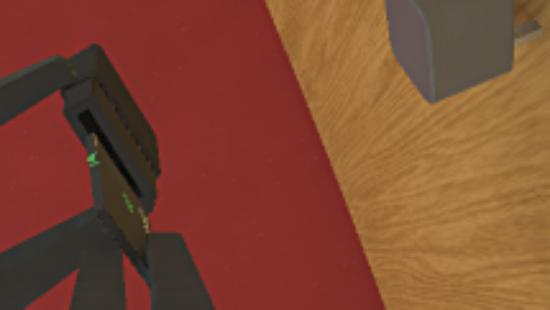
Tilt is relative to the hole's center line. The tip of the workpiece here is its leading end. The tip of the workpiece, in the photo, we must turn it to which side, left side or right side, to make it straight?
right
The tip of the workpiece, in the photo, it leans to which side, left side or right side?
left
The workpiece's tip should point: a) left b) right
b
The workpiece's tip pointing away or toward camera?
toward
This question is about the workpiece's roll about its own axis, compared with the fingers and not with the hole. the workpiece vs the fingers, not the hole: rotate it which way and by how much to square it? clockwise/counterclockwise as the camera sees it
clockwise, 31°
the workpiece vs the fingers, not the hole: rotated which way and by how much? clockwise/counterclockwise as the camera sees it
counterclockwise, 31°
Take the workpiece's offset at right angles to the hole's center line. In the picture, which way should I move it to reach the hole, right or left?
left
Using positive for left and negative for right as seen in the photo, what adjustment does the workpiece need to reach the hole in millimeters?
+1 mm
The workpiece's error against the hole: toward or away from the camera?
Away
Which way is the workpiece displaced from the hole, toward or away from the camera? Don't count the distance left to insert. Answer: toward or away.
away
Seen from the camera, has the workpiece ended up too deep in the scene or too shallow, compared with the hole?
Too deep
